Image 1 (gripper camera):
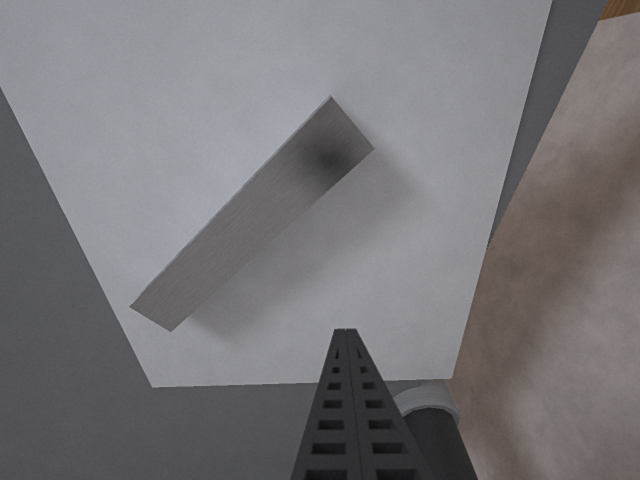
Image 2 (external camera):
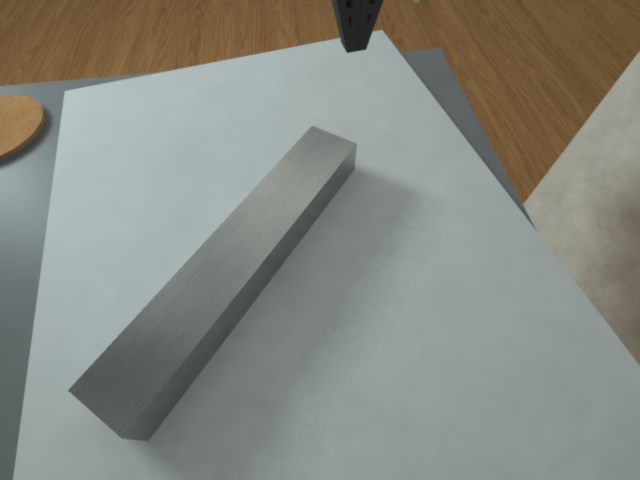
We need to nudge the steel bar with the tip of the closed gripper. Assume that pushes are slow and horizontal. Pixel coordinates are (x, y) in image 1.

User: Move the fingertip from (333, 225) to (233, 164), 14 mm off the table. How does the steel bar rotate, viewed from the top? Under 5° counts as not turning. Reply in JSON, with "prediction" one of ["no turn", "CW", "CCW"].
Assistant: {"prediction": "CCW"}
